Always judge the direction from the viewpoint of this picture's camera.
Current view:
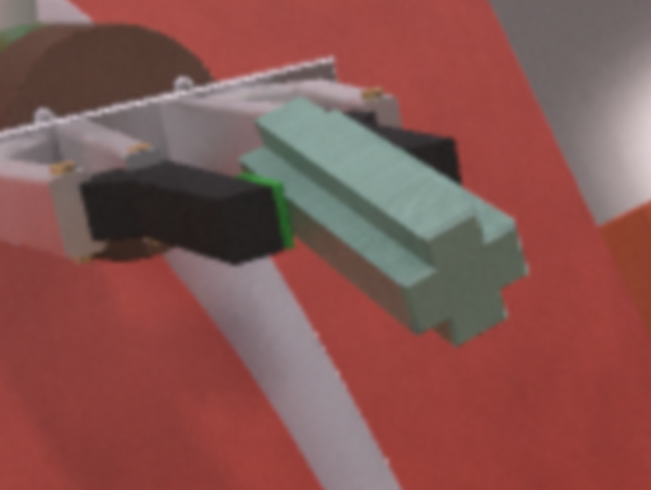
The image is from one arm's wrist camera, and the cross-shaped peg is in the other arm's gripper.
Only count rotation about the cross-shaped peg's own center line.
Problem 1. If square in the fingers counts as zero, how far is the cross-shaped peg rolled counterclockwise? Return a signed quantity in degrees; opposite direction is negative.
+14
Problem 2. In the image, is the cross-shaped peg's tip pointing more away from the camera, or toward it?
Toward
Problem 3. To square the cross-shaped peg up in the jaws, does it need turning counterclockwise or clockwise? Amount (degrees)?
Clockwise, 14°
